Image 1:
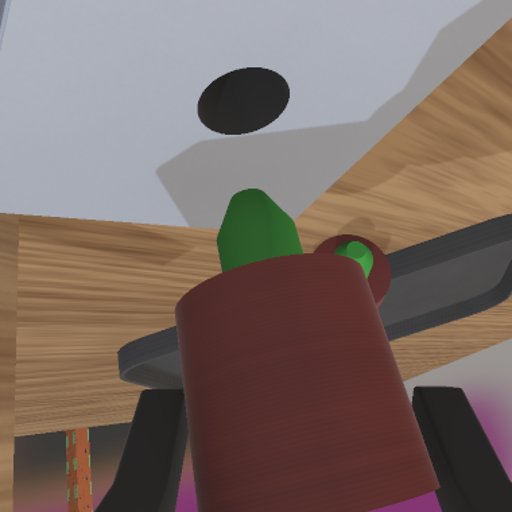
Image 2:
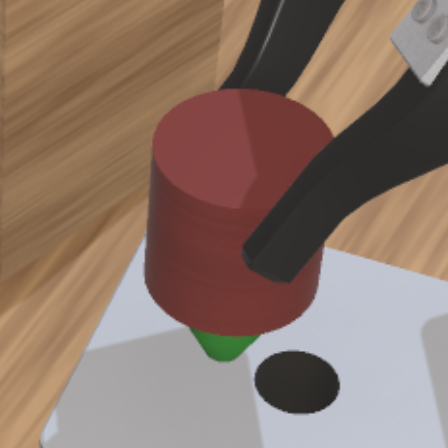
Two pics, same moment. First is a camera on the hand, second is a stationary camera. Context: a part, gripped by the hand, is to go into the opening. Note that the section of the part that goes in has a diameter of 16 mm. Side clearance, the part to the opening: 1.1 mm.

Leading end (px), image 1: (247, 198)
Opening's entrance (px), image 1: (244, 103)
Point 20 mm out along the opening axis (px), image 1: (270, 189)
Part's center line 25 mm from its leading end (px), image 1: (274, 314)
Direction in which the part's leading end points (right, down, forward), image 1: [-0.20, -0.83, 0.53]
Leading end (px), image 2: (222, 349)
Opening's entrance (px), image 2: (297, 382)
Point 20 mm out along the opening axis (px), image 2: (307, 318)
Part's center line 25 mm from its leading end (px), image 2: (232, 263)
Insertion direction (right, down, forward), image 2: [0.02, 0.66, 0.75]
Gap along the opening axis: 11 mm
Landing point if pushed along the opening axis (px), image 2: (218, 383)
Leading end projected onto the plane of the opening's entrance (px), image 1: (236, 157)

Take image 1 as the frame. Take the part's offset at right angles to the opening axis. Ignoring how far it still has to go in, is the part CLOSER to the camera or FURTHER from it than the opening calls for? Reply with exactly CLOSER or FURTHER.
FURTHER

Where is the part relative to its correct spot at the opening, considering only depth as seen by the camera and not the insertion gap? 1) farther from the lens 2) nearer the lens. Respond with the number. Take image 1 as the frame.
1

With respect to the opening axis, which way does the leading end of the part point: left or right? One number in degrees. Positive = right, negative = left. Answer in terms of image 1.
2

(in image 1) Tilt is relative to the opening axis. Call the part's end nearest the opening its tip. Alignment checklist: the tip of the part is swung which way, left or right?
right
